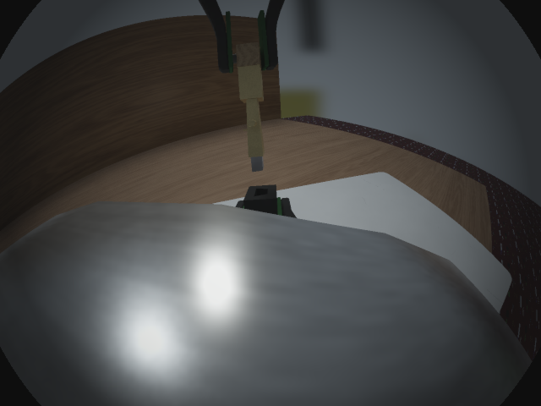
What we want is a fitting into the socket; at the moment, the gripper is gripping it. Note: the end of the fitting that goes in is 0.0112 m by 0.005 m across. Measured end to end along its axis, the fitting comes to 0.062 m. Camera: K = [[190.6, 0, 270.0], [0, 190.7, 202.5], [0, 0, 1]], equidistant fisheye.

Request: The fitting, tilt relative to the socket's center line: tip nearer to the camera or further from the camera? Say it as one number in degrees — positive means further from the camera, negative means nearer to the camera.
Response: 0
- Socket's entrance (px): (261, 191)
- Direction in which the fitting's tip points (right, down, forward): [0.07, 0.92, 0.38]
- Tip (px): (258, 169)
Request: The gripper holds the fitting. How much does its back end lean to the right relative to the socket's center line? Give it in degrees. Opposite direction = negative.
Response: 0
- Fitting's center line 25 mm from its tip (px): (254, 119)
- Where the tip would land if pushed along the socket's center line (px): (260, 191)
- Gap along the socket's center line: 11.7 mm
